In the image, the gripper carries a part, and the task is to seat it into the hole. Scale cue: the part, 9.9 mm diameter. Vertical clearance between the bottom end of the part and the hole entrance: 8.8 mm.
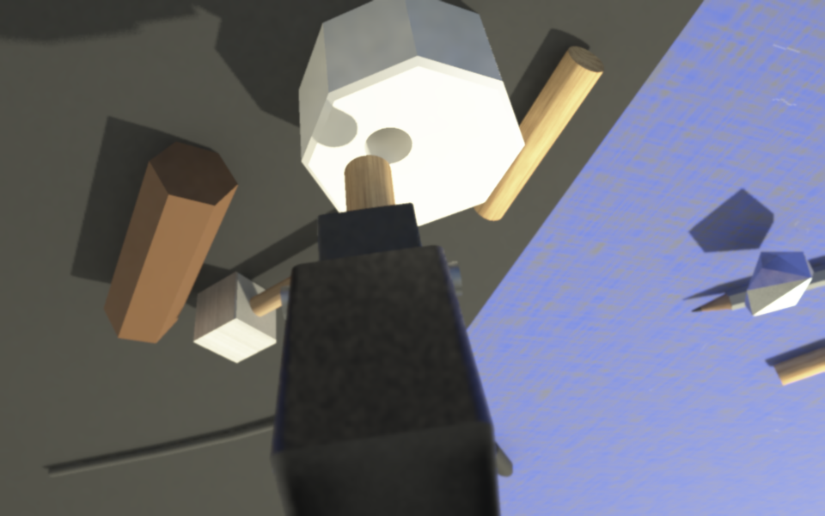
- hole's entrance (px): (388, 146)
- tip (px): (367, 172)
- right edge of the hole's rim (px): (412, 142)
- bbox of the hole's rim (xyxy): [364, 127, 412, 164]
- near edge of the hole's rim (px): (386, 127)
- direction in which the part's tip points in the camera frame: [-0.10, -0.78, 0.62]
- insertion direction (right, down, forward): [-0.13, -0.77, 0.62]
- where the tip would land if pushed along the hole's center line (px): (364, 144)
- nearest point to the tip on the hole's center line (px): (392, 174)
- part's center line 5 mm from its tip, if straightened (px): (369, 189)
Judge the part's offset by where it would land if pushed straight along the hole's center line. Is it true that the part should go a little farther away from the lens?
Yes
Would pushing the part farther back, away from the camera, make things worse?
No
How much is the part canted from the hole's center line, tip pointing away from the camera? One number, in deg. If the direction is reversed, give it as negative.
0
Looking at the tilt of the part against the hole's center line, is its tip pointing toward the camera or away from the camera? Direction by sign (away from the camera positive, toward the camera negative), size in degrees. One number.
0
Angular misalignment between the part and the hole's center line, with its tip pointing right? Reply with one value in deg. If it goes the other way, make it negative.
1
